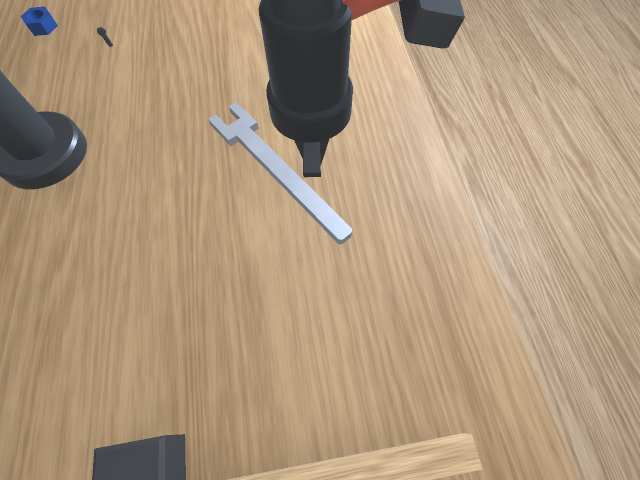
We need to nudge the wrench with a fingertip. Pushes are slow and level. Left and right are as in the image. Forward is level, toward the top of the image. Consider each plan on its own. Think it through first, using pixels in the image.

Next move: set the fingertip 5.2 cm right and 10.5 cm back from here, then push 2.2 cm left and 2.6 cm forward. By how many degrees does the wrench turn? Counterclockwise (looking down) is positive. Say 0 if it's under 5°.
Center of mass: (274, 164)
Path: (369, 255) to (344, 230)
Looking along the push, its line passes 0.4 cm right of the center of mass.
That leaves almost no lever to turn it.
Answer: 0

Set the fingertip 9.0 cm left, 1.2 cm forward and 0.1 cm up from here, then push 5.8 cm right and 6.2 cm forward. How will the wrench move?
Center of mass: (274, 164)
Path: (227, 153) to (285, 108)
Looking along the push, its line passes 4.6 cm left of the center of mass.
Pushing on the left turns it clockwise.
Answer: It slides, and turns clockwise by about 35° (seen from above).
